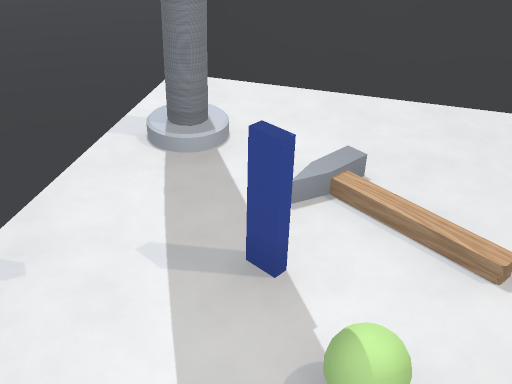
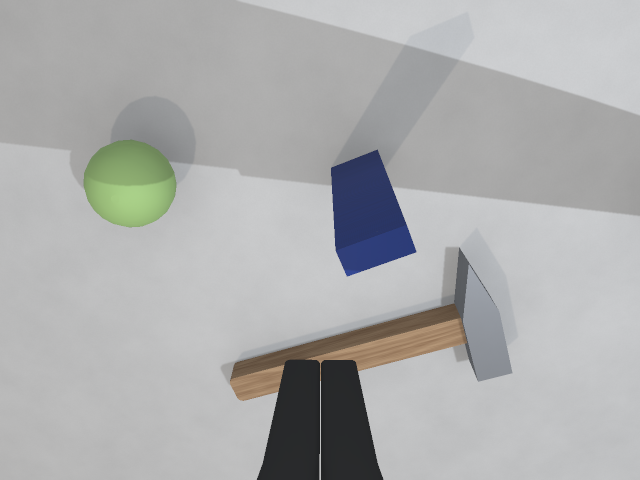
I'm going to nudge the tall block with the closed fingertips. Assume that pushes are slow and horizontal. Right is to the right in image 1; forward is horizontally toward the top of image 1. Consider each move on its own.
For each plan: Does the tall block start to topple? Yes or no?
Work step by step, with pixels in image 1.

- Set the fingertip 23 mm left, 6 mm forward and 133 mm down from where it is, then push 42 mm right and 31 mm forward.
Center of mass: (268, 202)
Path: (221, 183) to (283, 162)
The push is 88 mm up, and the edge of the base is 8 mm past the center of mass.
Tipping takes table friction over about 0.1, and most tables have more.
Answer: Yes

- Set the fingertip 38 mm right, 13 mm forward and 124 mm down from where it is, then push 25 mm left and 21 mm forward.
Center of mass: (268, 202)
Path: (313, 167) to (274, 151)
The push is 97 mm up, and the edge of the base is 16 mm past the center of mass.
Tipping takes table friction over about 0.2, and most tables have more.
Answer: Yes
